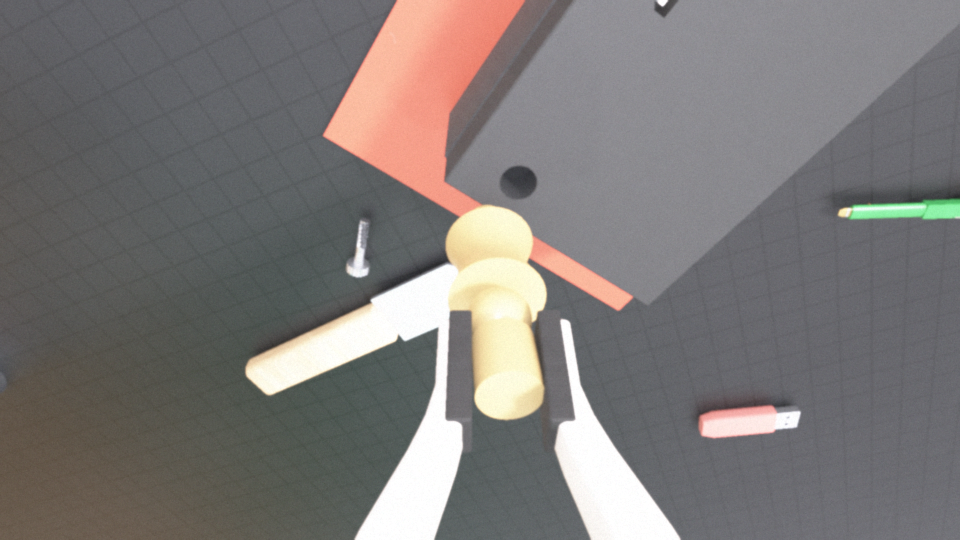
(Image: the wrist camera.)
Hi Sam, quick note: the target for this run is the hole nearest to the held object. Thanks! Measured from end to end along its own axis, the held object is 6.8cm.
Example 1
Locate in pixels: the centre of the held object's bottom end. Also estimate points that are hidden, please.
(485, 218)
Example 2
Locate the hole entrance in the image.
(518, 183)
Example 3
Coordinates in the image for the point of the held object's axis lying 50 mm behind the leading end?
(501, 334)
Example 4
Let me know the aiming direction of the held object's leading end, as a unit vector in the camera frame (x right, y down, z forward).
[-0.05, -0.58, 0.81]
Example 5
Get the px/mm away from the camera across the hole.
3.2
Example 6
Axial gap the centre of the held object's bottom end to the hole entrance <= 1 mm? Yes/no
yes
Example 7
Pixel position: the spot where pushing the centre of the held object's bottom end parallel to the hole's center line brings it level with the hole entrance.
(485, 218)
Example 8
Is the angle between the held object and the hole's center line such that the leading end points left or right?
left
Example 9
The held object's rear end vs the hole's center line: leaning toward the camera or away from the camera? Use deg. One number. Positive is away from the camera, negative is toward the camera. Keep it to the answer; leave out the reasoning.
0
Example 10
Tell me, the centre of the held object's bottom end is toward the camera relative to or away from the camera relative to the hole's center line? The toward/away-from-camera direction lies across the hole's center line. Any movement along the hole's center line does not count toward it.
away
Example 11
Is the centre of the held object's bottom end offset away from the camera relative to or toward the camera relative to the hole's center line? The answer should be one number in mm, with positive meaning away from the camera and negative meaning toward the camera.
10.3
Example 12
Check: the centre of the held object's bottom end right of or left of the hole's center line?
left
